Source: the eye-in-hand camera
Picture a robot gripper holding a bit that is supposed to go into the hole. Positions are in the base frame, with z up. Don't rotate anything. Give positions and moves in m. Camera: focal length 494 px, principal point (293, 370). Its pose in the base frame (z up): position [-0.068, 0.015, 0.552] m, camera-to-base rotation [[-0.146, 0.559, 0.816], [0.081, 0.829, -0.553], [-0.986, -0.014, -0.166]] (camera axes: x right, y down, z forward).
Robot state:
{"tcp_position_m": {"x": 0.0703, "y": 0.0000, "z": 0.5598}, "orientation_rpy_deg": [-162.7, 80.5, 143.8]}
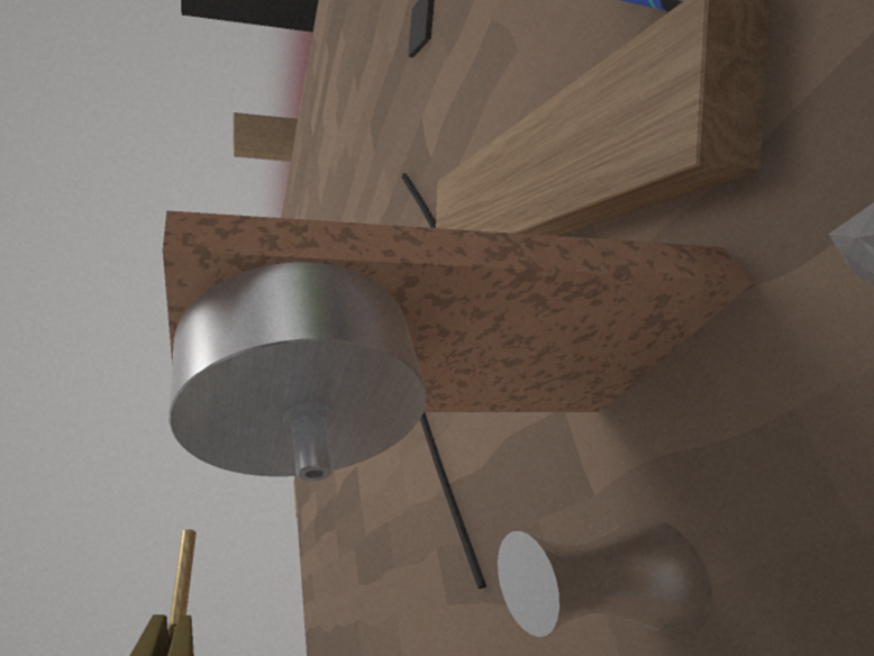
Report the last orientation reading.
[-162.7, 80.5, 143.8]
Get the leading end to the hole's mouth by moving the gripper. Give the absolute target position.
{"x": 0.0392, "y": -0.0030, "z": 0.5301}
